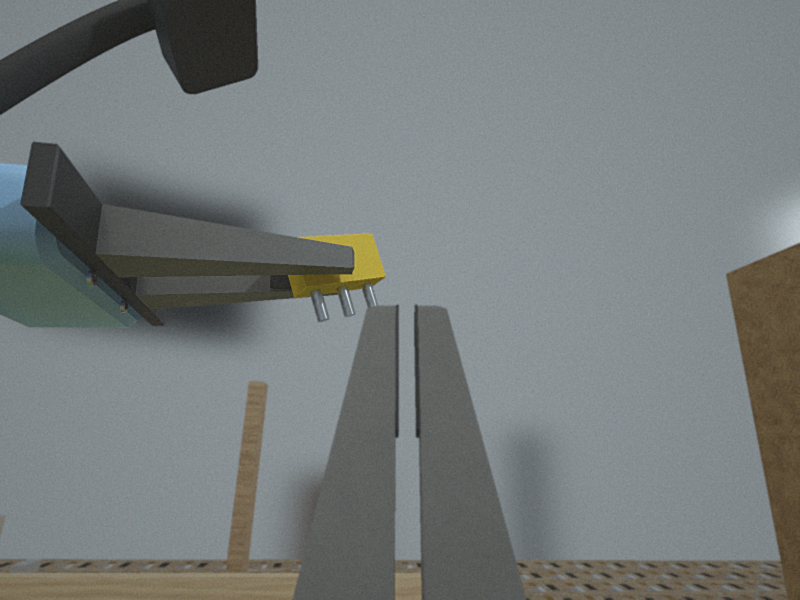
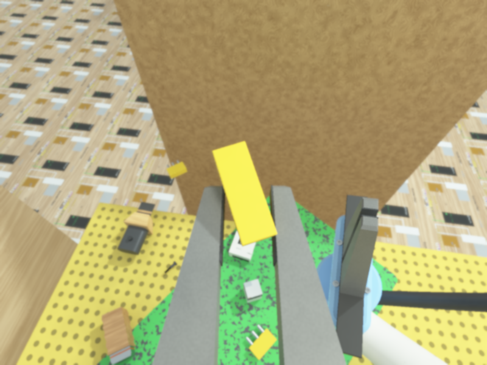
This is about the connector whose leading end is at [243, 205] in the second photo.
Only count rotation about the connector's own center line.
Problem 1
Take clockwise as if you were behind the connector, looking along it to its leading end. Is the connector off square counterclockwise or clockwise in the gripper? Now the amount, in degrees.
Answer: Counterclockwise, 18 degrees
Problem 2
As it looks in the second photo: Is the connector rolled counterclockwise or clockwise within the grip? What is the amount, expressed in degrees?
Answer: Counterclockwise, 18 degrees
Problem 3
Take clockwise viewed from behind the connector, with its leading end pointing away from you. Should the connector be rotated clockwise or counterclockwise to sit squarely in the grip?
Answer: Clockwise
